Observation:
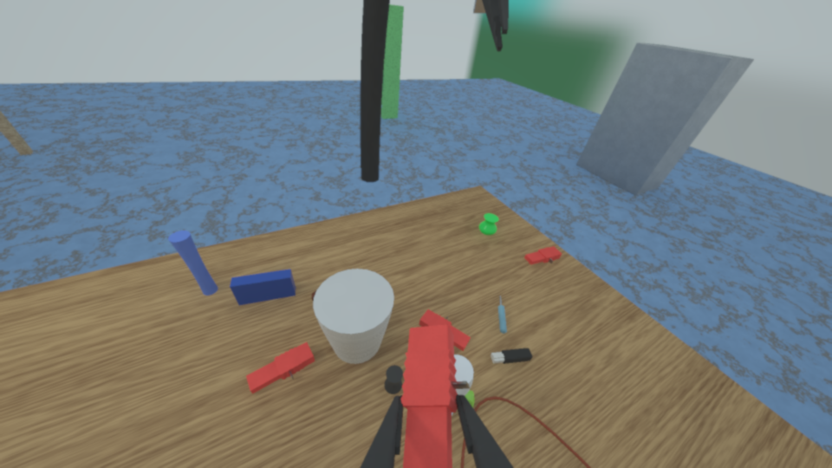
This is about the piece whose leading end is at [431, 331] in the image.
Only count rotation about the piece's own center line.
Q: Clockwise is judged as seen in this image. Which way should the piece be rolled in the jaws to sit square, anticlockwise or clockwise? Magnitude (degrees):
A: Clockwise, 19 degrees

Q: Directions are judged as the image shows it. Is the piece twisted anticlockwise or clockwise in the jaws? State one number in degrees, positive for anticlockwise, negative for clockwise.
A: +19

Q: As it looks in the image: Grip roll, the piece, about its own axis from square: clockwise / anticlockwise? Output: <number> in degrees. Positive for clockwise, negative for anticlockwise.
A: -19
